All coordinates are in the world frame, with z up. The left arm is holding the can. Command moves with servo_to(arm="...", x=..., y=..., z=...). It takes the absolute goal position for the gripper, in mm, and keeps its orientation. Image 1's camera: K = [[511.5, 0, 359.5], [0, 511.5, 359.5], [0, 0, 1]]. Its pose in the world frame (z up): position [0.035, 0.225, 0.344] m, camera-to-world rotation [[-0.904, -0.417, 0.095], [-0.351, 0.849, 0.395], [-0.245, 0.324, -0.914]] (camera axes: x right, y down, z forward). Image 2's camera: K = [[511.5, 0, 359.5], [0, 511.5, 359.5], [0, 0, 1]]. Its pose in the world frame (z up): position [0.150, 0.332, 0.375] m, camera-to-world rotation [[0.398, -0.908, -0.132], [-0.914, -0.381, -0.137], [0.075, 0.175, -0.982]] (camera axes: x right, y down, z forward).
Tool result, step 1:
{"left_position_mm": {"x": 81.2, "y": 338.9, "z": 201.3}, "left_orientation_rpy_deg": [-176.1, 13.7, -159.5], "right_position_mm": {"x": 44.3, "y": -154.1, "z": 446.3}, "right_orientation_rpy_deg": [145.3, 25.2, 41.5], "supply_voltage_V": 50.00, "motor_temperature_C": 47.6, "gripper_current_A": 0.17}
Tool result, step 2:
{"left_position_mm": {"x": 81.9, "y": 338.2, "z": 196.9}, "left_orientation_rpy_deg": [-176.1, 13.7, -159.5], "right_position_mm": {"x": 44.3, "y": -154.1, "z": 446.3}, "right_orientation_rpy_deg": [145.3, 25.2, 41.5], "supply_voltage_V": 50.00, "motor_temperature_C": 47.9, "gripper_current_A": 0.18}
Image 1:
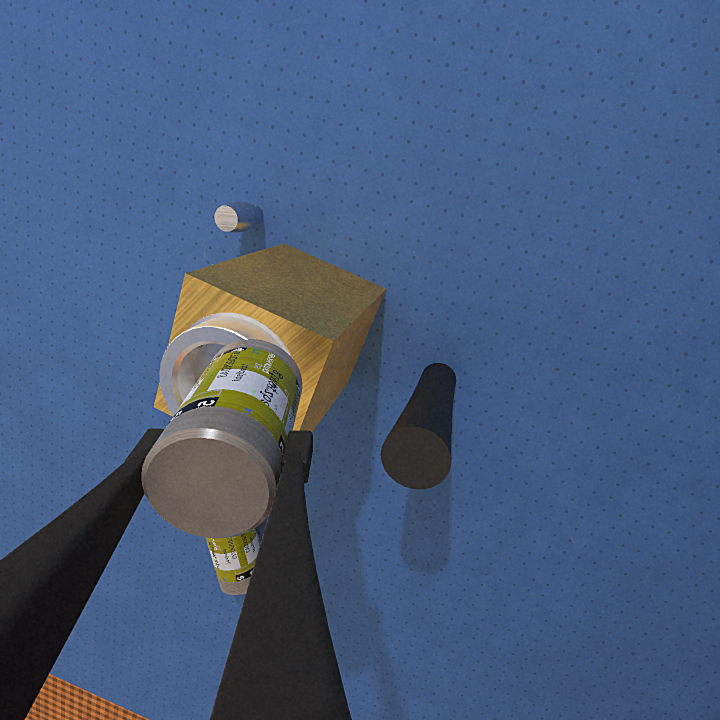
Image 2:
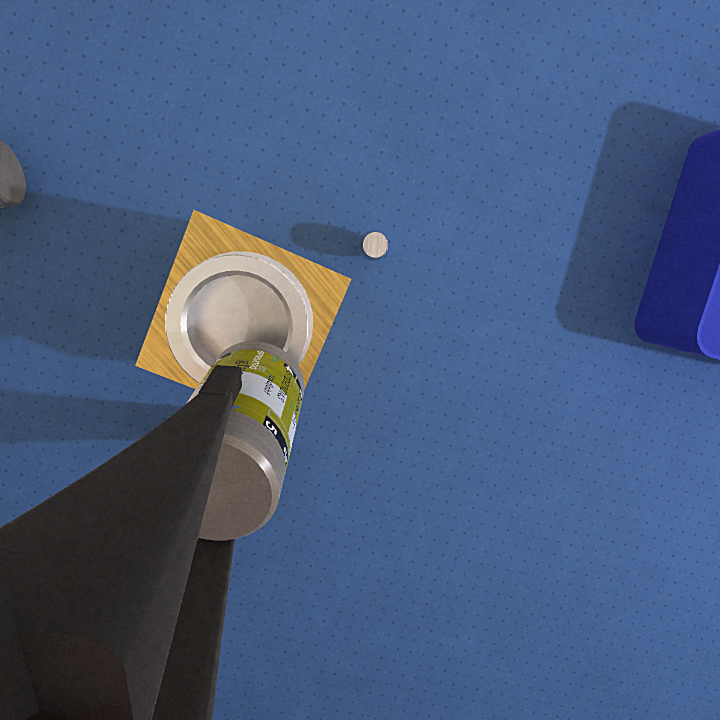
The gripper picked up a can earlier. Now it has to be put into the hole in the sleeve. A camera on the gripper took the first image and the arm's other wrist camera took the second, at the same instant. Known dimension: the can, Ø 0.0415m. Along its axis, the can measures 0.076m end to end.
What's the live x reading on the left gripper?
81.9 mm
